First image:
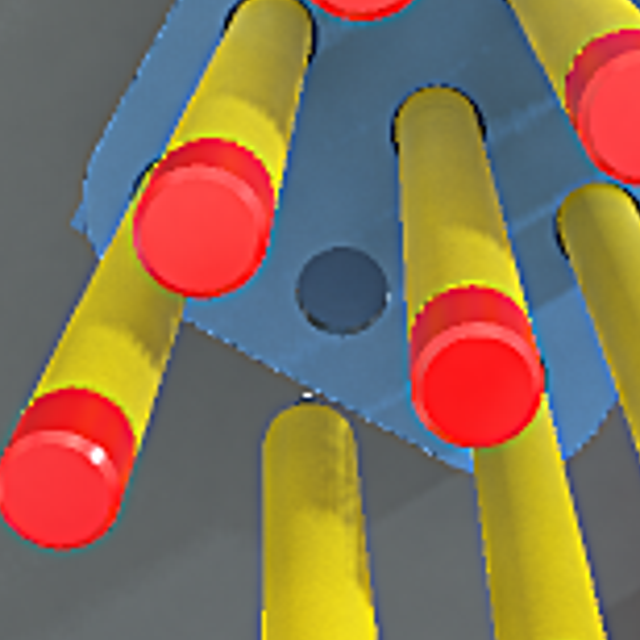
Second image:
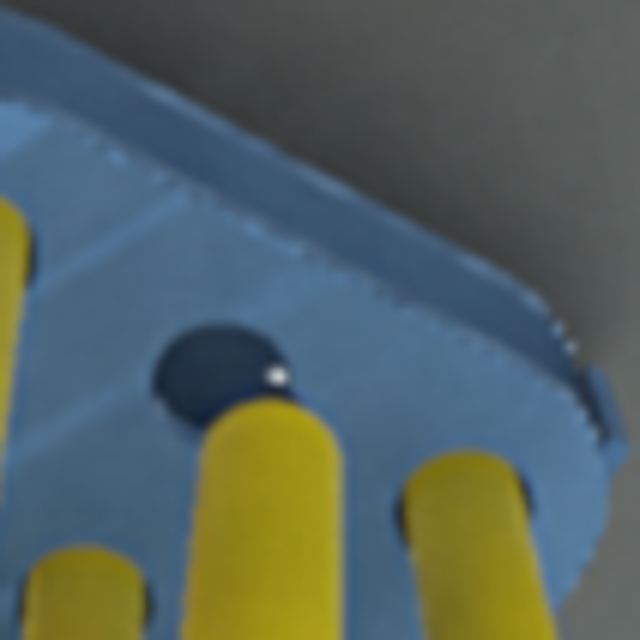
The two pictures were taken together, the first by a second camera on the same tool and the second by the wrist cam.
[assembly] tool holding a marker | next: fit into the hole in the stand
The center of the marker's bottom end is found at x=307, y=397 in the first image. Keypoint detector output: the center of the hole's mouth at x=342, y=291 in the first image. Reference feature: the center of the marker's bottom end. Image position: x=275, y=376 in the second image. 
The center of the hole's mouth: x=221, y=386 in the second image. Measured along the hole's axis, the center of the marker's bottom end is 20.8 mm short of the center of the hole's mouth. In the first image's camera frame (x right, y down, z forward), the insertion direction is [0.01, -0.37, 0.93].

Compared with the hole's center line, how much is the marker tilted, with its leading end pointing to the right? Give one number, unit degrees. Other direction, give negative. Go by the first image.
-3
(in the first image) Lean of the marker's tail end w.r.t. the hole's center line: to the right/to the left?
Right
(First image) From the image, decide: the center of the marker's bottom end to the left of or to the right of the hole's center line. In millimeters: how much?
Left, 4.2 mm
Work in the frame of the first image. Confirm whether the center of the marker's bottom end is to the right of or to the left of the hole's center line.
Left
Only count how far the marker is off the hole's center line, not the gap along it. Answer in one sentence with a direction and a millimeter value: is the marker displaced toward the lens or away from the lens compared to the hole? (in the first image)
It is displaced 11.1 mm away from the lens.
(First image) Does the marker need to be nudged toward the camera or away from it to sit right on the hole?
Toward it
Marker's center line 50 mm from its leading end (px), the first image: x=314, y=533
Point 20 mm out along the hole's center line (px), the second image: x=224, y=469
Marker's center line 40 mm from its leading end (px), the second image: x=264, y=568
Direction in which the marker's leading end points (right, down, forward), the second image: [0.03, -0.48, 0.88]
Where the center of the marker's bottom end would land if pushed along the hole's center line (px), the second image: x=269, y=294
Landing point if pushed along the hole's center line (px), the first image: x=311, y=353
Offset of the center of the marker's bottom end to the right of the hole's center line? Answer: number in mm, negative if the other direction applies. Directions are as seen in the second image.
+5.6
